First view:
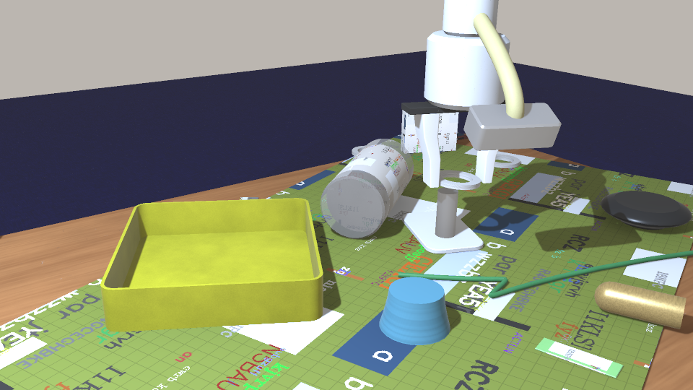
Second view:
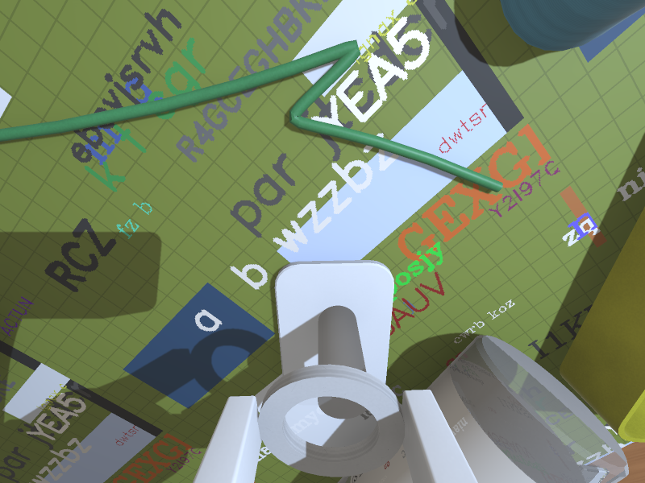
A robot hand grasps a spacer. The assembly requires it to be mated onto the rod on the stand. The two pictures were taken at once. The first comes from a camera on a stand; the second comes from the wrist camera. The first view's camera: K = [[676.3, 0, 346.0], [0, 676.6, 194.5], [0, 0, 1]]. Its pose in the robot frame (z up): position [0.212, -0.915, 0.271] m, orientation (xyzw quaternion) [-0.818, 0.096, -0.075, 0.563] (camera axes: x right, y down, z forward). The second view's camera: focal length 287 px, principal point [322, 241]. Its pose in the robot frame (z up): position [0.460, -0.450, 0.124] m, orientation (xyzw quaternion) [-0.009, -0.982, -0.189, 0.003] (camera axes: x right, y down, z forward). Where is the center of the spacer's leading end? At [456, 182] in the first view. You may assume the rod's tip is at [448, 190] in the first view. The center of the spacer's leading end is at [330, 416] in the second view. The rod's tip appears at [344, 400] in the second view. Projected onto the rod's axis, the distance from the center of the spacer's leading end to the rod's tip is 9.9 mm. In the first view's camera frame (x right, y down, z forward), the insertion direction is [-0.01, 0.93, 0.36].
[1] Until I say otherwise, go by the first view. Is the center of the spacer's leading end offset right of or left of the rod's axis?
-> right
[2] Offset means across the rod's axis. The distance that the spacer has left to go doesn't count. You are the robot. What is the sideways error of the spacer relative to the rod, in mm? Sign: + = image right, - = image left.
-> +6.8 mm
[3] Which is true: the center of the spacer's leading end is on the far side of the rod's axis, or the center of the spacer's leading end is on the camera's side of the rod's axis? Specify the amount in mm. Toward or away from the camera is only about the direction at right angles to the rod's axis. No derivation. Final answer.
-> camera's side, 2.5 mm
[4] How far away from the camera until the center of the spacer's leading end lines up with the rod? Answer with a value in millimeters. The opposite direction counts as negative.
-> 2.5
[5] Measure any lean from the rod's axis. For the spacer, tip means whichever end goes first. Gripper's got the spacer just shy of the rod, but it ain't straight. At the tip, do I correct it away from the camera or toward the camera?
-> Away
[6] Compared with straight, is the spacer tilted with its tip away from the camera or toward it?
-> It's tilted with its tip toward the camera.
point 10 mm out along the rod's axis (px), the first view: [448, 180]
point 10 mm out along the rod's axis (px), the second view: [347, 427]
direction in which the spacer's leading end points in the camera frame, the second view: [0.06, -0.38, 0.92]
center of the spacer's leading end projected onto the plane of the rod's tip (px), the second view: [329, 390]
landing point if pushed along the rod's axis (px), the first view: [455, 192]
